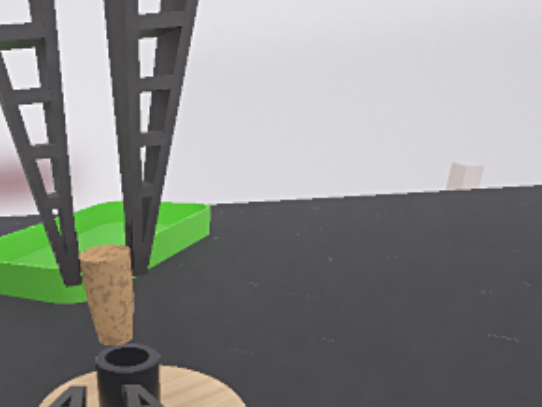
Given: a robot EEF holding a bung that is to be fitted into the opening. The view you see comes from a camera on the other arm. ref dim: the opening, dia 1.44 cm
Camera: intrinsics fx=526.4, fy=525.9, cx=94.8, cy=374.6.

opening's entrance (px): (127, 356)
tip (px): (115, 337)
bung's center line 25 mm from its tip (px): (105, 260)
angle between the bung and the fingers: 5.0 deg

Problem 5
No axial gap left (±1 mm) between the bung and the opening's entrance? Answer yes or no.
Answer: no
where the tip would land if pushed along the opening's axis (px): (117, 359)

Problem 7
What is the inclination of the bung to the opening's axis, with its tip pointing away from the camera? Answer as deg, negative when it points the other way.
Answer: 3.2

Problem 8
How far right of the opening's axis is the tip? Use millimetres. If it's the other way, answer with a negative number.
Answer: -3.2

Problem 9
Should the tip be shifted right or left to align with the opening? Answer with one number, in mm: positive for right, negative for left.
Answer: 3.2
